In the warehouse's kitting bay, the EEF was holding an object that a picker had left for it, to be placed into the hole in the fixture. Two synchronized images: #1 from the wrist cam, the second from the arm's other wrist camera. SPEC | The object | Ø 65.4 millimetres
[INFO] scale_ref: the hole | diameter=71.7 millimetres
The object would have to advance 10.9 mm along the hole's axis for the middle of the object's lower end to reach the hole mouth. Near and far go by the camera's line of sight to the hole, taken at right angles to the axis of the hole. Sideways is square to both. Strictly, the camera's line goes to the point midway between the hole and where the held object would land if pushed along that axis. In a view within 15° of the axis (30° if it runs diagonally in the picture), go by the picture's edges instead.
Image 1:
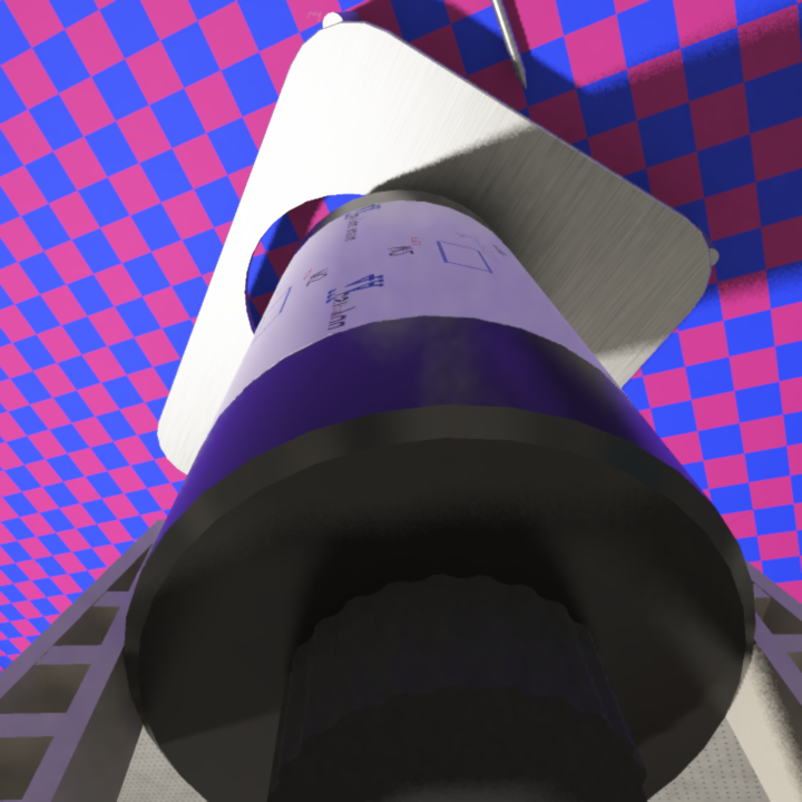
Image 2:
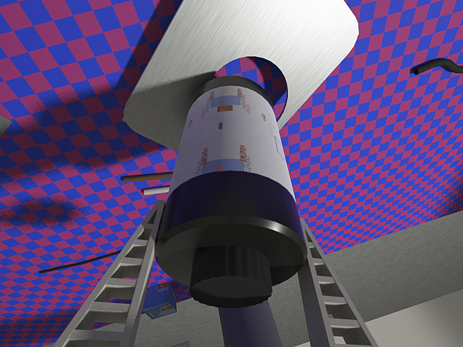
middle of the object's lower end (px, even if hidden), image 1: [401, 312]
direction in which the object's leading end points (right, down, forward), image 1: [-0.04, -0.45, 0.89]

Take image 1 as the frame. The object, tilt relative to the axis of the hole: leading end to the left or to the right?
left
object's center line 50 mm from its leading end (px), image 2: [231, 156]
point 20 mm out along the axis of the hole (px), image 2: [253, 113]
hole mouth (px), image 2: [246, 103]

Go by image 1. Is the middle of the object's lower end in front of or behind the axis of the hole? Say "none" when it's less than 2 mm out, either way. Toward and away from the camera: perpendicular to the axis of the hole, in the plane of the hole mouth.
in front

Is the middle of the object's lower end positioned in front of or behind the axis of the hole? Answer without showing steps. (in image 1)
in front
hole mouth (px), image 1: [359, 315]
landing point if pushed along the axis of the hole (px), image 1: [407, 296]
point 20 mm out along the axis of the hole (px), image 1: [342, 346]
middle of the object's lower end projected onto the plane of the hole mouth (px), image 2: [228, 109]
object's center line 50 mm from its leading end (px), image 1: [410, 391]
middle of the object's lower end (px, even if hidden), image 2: [231, 115]

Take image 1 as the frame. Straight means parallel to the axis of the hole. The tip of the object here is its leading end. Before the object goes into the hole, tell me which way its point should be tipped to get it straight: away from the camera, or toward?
Toward
